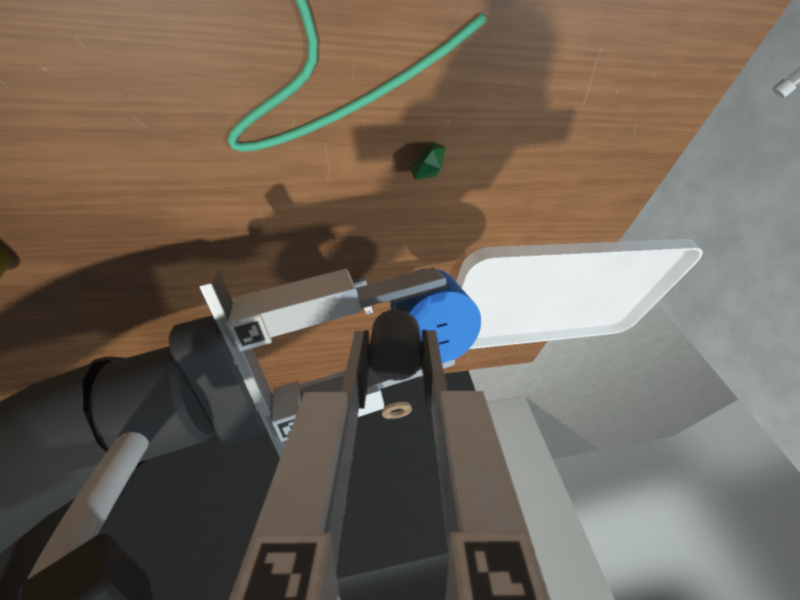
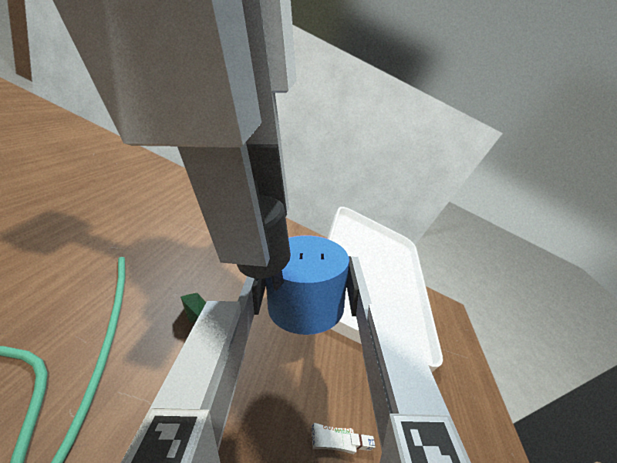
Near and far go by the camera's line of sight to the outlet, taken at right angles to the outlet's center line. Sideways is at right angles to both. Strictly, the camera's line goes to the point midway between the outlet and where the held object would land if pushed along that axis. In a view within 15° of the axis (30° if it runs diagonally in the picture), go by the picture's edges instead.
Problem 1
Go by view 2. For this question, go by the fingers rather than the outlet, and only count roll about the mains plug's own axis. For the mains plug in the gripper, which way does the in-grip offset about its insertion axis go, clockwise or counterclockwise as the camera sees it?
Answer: clockwise

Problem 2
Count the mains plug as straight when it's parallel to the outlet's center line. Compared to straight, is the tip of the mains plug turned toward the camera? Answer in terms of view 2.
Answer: No

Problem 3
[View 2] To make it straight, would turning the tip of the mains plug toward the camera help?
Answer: Yes

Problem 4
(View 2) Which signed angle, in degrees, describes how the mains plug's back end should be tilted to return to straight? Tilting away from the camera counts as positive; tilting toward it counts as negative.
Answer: +11.6°

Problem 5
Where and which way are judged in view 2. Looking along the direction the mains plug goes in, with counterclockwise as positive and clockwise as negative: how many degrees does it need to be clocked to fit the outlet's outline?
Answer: 31.6°

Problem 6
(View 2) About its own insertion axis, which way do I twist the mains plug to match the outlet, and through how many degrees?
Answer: Counterclockwise, through 31.6 degrees.

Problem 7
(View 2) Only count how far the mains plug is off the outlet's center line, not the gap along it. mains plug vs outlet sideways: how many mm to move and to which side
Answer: 23.7 mm, right

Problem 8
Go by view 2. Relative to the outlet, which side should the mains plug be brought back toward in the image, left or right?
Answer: Right

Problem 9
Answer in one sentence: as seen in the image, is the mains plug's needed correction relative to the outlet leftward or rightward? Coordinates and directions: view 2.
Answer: Its needed correction is rightward.

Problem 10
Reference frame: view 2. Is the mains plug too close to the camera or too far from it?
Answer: Too close

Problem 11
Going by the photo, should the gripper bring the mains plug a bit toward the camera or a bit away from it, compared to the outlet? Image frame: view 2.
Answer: A bit away from the camera, 24.7 mm.

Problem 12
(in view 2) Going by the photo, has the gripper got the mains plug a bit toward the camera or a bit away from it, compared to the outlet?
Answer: A bit toward the camera, 24.7 mm.

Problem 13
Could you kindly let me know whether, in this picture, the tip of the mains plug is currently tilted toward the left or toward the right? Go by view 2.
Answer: The tip is tilted toward the right.
